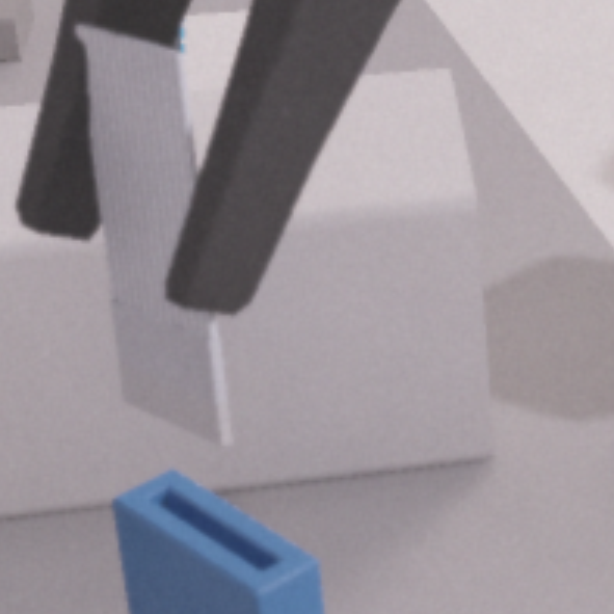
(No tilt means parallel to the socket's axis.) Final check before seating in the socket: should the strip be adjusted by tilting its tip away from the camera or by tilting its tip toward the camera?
It should be adjusted by tilting its tip 10° away from the camera.
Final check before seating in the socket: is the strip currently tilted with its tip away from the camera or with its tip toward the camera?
It is tilted with its tip 10° toward the camera.
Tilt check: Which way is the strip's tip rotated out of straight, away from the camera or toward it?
The tip is rotated 10° toward the camera.
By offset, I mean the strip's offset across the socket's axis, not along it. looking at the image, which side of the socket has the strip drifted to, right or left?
left
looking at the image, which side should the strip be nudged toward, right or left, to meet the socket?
right
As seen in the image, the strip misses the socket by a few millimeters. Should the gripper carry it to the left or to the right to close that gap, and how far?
To the right, 2 mm
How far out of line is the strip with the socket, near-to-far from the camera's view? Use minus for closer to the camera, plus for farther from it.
+1 mm
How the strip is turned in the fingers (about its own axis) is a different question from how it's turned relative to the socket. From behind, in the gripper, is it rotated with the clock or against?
with
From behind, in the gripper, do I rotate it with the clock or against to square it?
against
